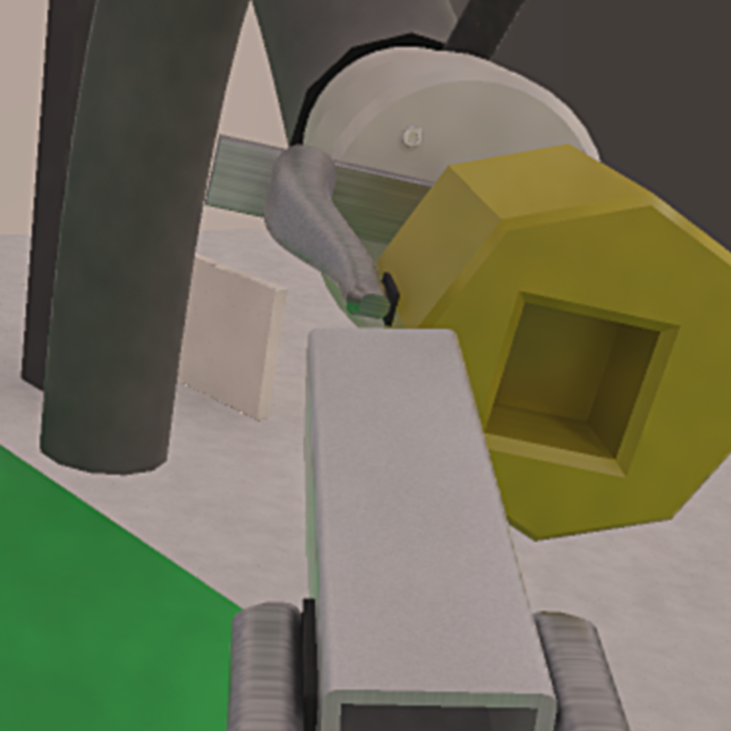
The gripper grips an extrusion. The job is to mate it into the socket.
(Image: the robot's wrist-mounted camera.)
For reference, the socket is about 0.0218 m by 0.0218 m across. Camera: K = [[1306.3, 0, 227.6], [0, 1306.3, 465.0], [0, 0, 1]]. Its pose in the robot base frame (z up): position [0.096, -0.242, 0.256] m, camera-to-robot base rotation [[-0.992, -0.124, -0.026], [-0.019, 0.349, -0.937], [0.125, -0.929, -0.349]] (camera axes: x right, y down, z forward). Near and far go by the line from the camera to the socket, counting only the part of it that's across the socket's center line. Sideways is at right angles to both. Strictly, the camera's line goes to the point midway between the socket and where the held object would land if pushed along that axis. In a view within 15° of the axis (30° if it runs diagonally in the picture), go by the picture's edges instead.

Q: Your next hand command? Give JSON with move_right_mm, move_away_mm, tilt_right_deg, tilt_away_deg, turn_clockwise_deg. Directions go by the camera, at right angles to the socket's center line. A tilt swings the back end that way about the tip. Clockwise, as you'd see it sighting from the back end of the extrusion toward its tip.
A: {"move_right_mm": 24.9, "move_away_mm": 22.5, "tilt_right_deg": 6, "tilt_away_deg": -7, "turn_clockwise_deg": 12}
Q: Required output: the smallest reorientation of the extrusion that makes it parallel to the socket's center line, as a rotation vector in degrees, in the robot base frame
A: [9, 0, 1]
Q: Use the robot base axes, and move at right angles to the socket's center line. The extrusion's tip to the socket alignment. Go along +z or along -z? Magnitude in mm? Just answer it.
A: -z, 2.2 mm
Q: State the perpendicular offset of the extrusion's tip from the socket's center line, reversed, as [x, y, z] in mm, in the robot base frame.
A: [-33.5, -0.7, -2.2]
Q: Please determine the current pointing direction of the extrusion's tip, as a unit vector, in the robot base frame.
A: [0.01, -0.98, 0.18]
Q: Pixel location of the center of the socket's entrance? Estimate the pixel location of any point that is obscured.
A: (574, 386)
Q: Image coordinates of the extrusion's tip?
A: (378, 395)
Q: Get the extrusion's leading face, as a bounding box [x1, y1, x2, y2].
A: [303, 327, 458, 459]
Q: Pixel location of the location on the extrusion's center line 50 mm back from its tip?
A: (409, 620)
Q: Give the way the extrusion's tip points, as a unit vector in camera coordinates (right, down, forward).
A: [0.03, -0.51, 0.86]
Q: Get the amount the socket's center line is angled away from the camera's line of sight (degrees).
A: 23°
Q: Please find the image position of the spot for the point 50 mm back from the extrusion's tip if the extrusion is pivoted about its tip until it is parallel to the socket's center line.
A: (429, 553)
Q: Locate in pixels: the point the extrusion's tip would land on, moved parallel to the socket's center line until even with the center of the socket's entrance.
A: (362, 346)
